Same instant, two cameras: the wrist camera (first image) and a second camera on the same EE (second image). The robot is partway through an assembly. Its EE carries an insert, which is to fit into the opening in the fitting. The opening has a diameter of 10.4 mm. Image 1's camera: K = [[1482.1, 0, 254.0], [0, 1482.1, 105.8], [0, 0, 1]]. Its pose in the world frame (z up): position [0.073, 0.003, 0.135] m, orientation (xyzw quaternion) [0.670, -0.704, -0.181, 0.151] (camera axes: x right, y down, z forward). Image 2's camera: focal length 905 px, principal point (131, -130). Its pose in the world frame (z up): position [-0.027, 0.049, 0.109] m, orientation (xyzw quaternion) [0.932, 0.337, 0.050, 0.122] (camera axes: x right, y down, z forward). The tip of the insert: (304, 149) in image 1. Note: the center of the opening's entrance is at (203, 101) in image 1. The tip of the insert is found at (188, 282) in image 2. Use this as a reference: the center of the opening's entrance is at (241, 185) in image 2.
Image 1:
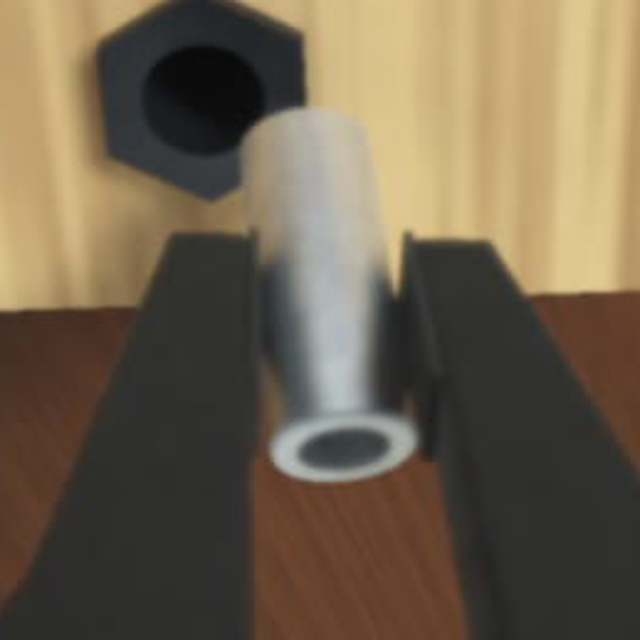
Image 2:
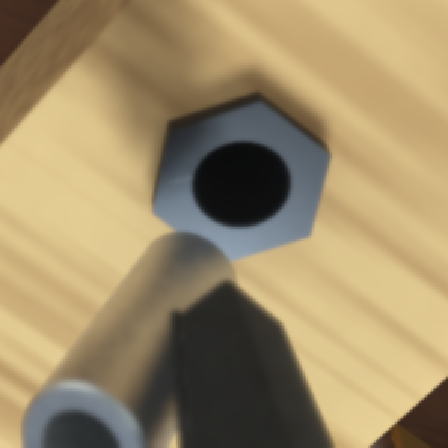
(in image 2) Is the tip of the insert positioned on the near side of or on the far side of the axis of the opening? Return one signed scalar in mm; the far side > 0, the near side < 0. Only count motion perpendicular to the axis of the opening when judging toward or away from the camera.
4.8

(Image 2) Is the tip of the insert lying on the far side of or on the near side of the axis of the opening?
Far side

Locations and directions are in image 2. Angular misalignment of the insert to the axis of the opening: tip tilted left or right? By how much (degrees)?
19.2 degrees right

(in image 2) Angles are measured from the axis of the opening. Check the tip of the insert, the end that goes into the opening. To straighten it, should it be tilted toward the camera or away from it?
Toward the camera

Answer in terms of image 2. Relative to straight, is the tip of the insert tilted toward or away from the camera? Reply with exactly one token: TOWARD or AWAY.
AWAY
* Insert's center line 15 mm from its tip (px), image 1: (326, 315)
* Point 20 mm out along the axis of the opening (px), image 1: (186, 231)
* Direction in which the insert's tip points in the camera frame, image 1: [-0.08, -0.77, 0.63]
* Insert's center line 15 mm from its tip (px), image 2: (134, 370)
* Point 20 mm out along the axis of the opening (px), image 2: (272, 330)
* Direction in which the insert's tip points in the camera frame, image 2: [0.35, -0.05, 0.93]
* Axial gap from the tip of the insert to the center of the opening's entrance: 7.3 mm
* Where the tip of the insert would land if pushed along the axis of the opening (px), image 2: (183, 233)
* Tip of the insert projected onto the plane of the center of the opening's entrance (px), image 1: (304, 106)
